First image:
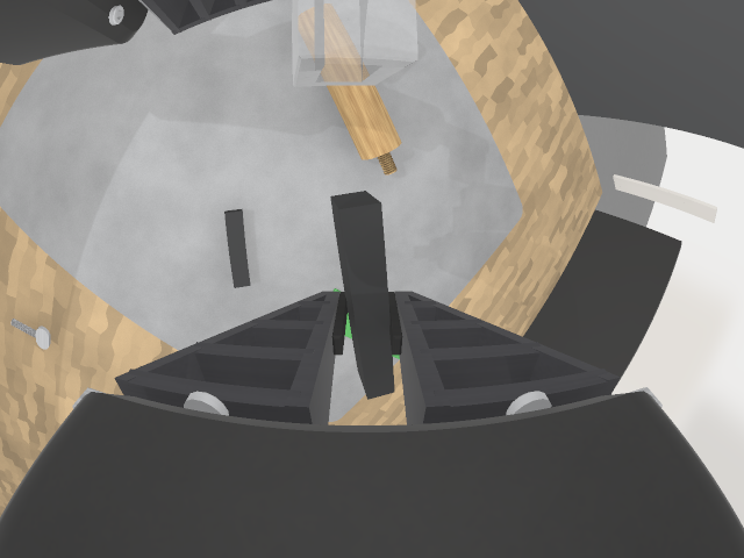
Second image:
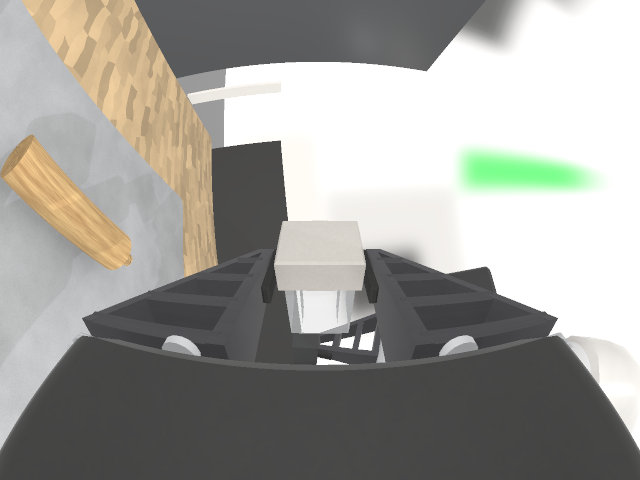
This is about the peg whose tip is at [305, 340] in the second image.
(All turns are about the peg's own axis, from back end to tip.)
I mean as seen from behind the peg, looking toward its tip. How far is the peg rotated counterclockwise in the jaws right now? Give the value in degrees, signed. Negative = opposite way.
-15
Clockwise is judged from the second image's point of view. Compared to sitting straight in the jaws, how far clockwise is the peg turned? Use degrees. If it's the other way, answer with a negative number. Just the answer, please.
-15
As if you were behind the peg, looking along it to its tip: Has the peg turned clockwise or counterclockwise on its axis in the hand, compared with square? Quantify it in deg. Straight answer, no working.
Clockwise, 15°
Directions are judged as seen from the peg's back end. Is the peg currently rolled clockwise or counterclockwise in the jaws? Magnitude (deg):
Clockwise, 15°
